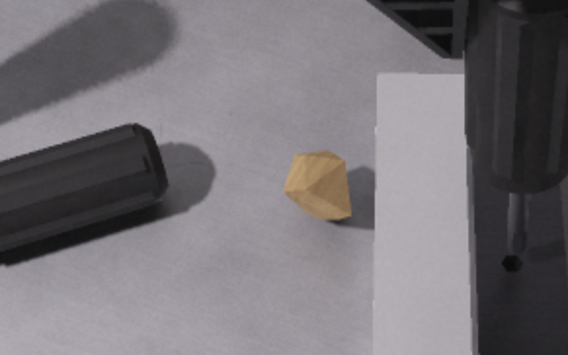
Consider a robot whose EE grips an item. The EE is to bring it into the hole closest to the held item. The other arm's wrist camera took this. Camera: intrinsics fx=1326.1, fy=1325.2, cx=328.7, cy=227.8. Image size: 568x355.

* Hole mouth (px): (512, 263)
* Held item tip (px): (516, 247)
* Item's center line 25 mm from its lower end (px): (520, 190)
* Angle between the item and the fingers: 11 degrees
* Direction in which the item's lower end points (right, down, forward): [0.09, 0.51, 0.85]
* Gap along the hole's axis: 6.5 mm
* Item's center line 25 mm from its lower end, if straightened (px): (527, 186)
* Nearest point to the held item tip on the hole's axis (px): (515, 248)
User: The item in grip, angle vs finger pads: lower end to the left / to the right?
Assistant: Right
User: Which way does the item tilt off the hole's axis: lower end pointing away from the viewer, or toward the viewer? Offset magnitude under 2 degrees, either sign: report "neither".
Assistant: Away
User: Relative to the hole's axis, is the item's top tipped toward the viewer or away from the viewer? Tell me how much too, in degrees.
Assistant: 3 degrees toward
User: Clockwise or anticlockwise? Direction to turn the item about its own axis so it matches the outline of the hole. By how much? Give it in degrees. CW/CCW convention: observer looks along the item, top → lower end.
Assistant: Can't tell exactly from this view: somewhere between 23 degrees clockwise and 6 degrees anticlockwise. I'd look again from closer, or from another side.
